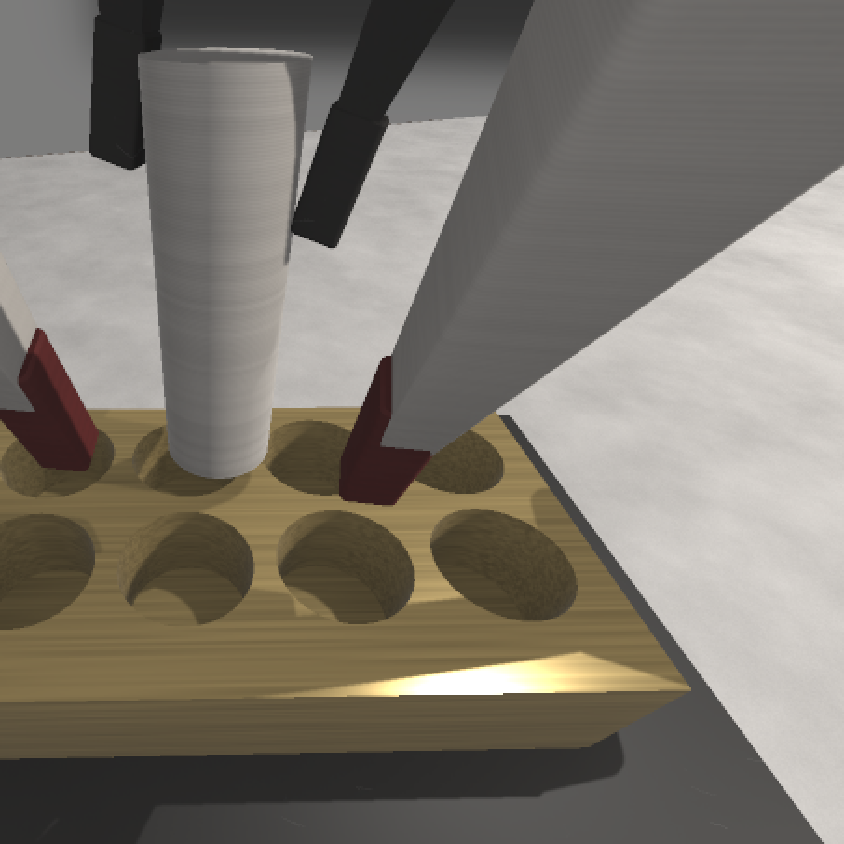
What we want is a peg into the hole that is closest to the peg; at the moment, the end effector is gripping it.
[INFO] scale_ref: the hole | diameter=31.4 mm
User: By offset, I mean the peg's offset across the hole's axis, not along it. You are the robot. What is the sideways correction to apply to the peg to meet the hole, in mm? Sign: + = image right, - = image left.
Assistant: -8 mm
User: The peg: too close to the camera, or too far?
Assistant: Too close
